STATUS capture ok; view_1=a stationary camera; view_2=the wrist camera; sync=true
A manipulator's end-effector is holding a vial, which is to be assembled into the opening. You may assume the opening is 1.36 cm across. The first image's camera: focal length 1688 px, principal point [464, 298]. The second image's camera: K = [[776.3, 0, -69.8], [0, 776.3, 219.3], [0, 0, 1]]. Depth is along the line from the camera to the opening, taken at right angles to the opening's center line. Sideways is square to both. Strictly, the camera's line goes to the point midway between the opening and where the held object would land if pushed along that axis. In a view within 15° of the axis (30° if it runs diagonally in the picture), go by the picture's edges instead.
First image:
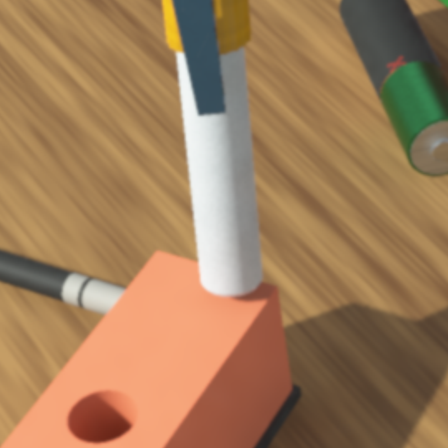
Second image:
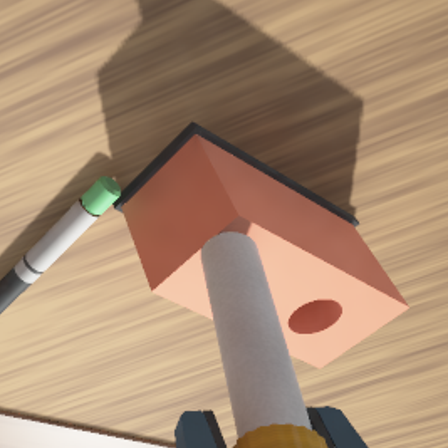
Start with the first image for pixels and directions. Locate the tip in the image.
[232, 281]

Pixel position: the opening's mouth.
[102, 416]

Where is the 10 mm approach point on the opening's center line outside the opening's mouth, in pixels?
[93, 381]

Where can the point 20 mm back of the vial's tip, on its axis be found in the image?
[224, 197]

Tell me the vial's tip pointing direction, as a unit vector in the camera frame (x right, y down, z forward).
[0.00, 0.83, 0.56]

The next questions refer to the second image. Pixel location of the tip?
[228, 250]

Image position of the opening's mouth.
[315, 317]

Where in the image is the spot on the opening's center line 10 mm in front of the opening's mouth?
[332, 347]

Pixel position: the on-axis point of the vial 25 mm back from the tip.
[248, 329]

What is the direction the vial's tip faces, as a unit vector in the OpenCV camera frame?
[0.13, -0.62, 0.78]

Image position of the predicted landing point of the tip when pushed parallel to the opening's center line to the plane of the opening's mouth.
[225, 244]

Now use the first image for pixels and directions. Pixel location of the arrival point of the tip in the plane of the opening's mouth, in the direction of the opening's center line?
[233, 288]

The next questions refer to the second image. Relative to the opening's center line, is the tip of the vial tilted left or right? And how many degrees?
7° right

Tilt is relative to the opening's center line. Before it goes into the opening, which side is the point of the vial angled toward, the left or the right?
It's angled toward the right.

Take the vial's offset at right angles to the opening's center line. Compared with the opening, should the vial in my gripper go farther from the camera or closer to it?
It should go farther from the camera.

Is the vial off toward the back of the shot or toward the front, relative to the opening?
Toward the front

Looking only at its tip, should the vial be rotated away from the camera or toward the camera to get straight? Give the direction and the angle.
Toward the camera, 8°
